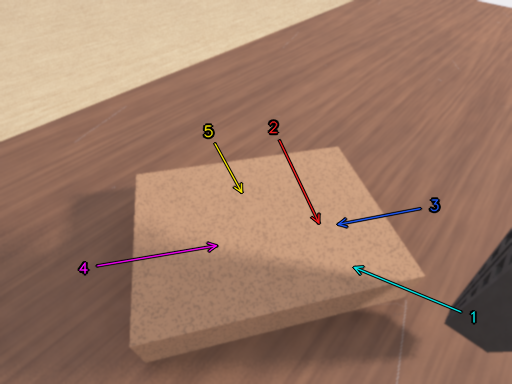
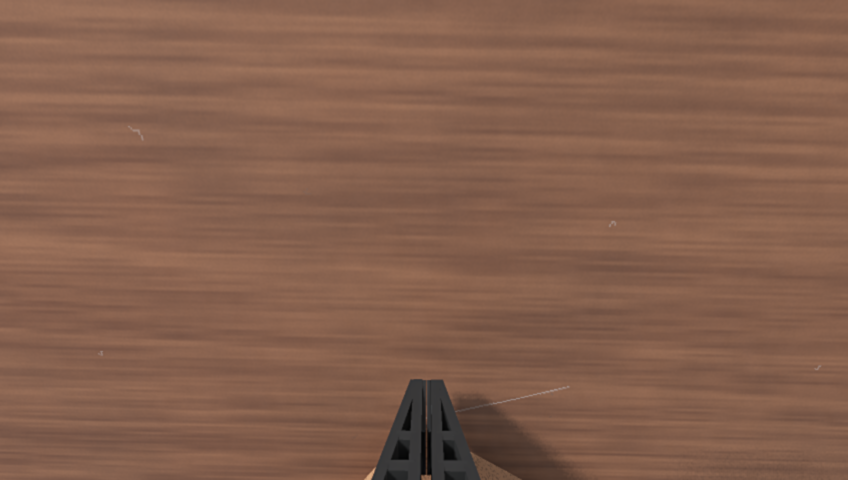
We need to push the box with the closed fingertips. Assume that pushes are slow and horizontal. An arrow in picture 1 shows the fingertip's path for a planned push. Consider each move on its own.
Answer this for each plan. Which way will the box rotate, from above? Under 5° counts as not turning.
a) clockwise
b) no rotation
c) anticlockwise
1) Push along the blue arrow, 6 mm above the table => b
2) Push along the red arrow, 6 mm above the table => a
